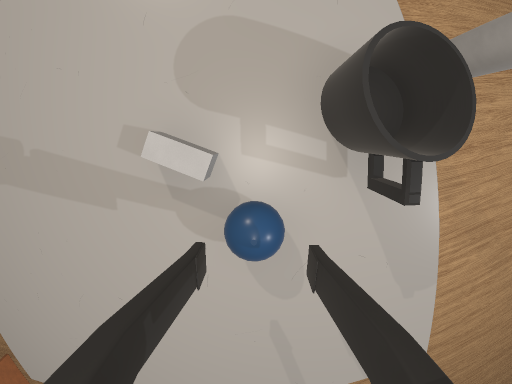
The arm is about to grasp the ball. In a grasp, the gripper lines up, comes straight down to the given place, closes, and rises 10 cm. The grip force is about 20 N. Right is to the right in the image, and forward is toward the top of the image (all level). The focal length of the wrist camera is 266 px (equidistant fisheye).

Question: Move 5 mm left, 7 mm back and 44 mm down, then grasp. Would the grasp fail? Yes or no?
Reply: No
